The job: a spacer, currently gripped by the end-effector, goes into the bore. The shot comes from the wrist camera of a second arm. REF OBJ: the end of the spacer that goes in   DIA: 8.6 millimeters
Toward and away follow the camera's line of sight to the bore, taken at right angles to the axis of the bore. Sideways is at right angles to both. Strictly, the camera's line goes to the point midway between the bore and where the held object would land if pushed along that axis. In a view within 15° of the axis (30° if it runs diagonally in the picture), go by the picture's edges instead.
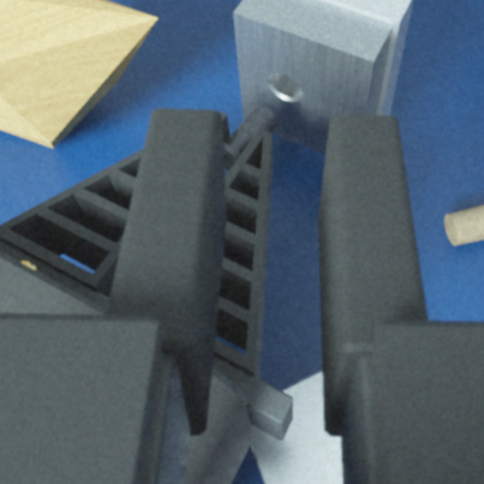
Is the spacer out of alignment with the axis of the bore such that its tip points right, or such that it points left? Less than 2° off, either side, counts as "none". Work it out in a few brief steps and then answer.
Tip at [266, 115]
10 mm back along its center line: [247, 137]
If it were straight, that would be at [251, 139]
The difference has a component of 4.4 px left
At about 3.31 px/mm, that's 4.4 / 3.31 = 1.3 mm
Its back end leans asin(1.3 / 10) = 7° that way, so its tip points right
Answer: Right
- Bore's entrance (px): [285, 87]
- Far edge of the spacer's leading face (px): [263, 121]
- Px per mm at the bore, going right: 3.1
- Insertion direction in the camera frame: [0.41, -0.71, 0.57]
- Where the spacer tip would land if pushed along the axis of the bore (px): [284, 87]
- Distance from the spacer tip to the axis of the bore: 0.4 mm
